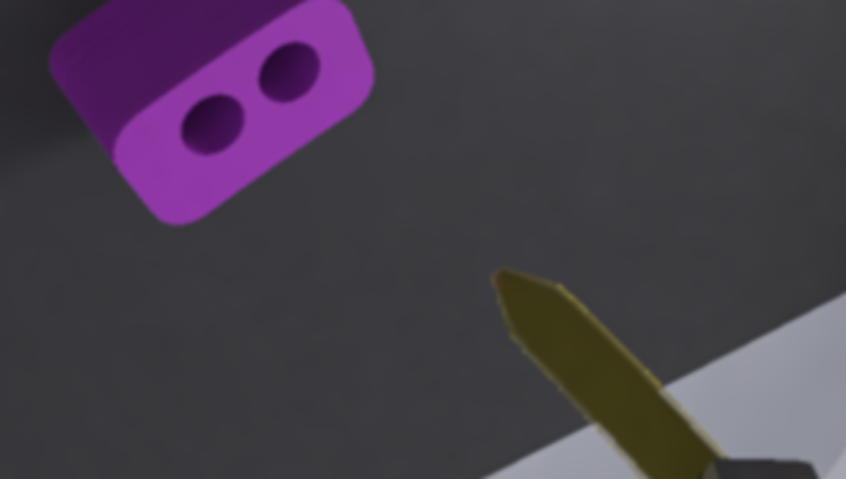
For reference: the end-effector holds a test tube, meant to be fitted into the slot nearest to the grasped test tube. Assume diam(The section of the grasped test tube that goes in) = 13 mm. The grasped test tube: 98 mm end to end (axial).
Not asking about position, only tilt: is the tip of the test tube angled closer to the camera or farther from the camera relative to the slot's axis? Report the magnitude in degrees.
0°
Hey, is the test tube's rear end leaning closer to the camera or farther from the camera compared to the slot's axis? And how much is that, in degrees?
0°
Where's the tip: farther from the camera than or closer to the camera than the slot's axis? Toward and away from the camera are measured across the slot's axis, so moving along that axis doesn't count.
Farther
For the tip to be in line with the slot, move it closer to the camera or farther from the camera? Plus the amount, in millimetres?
Closer, 4 mm
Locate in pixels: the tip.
(498, 273)
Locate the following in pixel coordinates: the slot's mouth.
(289, 72)
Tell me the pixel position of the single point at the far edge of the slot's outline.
(310, 90)
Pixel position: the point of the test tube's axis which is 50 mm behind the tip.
(680, 464)
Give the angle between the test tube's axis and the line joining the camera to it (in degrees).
56°
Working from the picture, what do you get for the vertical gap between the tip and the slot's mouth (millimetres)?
80 mm
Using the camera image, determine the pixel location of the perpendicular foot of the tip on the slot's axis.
(495, 257)
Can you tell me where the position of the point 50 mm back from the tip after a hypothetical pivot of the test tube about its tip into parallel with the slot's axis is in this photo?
(680, 465)
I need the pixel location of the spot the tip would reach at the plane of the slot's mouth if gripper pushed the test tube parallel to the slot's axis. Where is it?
(295, 87)
